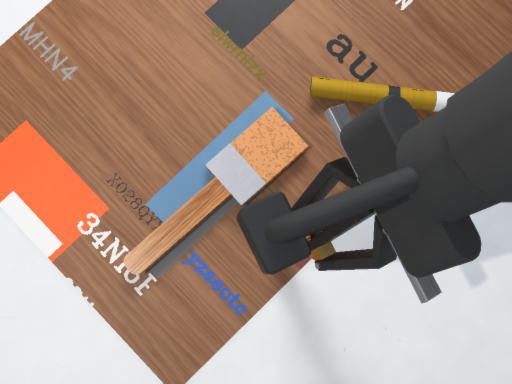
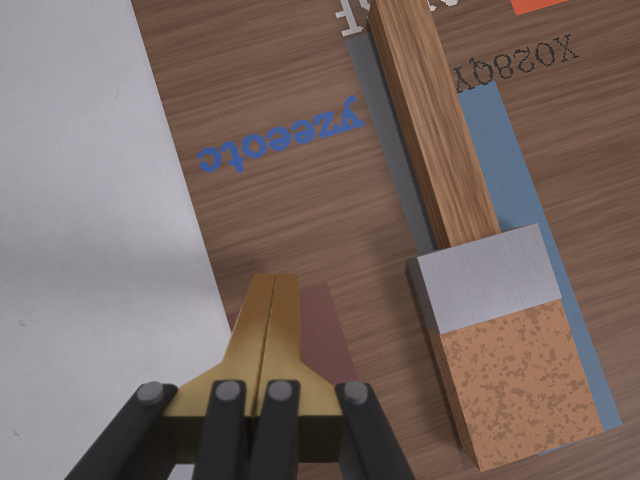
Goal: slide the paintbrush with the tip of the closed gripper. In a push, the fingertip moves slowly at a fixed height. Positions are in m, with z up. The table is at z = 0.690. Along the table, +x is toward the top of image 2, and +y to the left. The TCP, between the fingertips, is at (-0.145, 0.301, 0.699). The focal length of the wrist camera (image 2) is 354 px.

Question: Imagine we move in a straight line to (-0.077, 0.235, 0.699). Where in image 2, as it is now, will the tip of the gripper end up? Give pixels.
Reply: (463, 100)

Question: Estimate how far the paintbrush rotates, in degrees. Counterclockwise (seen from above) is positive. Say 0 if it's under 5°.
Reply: -18
